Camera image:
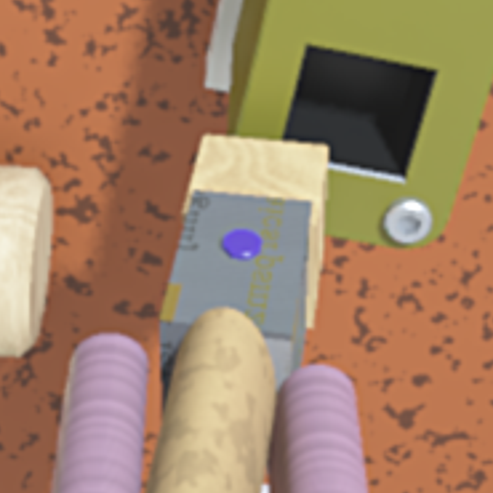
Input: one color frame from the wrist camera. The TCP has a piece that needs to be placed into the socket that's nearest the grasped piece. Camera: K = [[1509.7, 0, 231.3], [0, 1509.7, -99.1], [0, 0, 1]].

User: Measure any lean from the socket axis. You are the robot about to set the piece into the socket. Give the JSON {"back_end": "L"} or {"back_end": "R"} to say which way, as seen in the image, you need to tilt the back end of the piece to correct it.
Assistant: {"back_end": "R"}
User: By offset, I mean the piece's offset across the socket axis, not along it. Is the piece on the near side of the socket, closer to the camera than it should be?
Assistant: No
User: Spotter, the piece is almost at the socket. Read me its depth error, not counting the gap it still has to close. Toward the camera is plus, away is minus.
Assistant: -7.8 mm
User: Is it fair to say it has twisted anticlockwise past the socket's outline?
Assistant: Yes
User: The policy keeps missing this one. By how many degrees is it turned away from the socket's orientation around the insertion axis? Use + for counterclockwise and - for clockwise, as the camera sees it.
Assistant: 11.0°
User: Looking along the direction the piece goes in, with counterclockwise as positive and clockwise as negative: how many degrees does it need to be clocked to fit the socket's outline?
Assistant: -11.0°
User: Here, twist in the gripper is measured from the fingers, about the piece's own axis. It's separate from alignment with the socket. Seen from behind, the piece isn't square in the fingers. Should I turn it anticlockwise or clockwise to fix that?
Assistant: clockwise
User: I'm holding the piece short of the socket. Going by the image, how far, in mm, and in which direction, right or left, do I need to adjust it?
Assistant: 11.9 mm, right
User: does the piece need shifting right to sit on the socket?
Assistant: yes
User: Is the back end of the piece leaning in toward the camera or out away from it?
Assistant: away
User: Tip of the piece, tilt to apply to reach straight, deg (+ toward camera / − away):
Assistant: -4.0°
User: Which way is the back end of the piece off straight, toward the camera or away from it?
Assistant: Away from the camera, by 4.0°.
